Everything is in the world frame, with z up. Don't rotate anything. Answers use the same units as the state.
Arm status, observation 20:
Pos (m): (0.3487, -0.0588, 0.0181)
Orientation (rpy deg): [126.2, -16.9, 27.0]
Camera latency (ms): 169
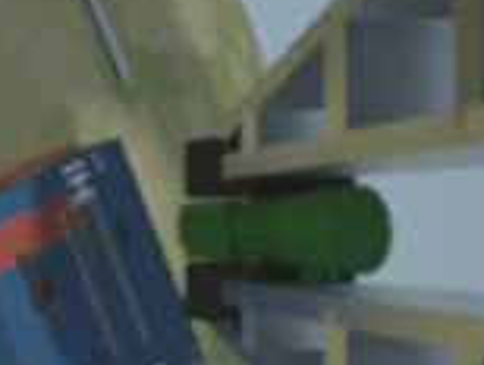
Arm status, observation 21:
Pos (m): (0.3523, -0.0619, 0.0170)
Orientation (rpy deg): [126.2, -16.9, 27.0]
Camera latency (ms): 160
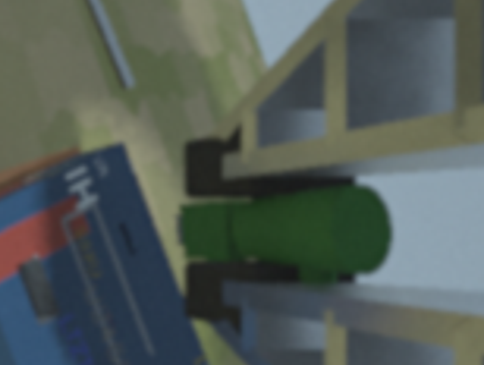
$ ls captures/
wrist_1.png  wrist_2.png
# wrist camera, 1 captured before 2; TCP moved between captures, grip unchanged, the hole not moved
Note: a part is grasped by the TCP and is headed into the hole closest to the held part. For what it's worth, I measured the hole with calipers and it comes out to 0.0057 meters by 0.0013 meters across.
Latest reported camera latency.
160 ms
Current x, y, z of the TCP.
(0.3523, -0.0619, 0.0170)
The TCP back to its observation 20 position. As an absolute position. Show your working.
Now at (0.3523, -0.0619, 0.0170)
Move by (-0.0036, 0.0031, 0.0011)
x: 0.3523 - 0.0036 = 0.3487
y: -0.0619 + 0.0031 = -0.0588
z: 0.0170 + 0.0011 = 0.0181
Answer: (0.3487, -0.0588, 0.0181)
